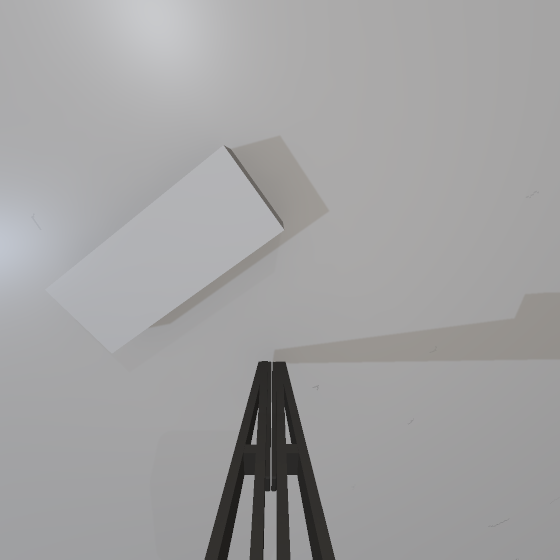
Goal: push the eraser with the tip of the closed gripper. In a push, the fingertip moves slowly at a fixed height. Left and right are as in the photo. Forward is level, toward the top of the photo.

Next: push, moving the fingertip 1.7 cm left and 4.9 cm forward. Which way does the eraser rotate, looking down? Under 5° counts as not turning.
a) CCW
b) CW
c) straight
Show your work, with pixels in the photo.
The push goes from (271, 367) to (202, 203).
In the photo, it goes mostly up.
The center of mass is at (169, 254).
The push's line passes right of the center of mass.
Pushing up, right of the center of mass, turns it counterclockwise.
Answer: a

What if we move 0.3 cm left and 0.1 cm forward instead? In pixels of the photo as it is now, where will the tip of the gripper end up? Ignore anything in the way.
(263, 365)

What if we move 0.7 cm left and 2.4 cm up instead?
(239, 427)

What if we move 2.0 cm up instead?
(271, 415)

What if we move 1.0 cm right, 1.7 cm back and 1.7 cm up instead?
(309, 455)
